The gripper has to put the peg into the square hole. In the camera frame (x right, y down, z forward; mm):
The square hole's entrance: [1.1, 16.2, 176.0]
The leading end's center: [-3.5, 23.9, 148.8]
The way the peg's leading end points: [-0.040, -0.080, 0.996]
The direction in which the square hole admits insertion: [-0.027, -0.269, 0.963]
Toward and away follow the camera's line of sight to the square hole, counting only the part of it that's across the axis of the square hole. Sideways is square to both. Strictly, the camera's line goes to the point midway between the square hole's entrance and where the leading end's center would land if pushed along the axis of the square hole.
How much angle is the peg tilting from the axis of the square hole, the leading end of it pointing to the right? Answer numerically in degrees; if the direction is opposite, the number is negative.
-1

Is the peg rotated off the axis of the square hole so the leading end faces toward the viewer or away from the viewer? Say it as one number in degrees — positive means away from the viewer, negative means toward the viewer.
+11

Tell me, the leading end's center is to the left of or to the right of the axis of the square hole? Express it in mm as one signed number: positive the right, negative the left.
-5
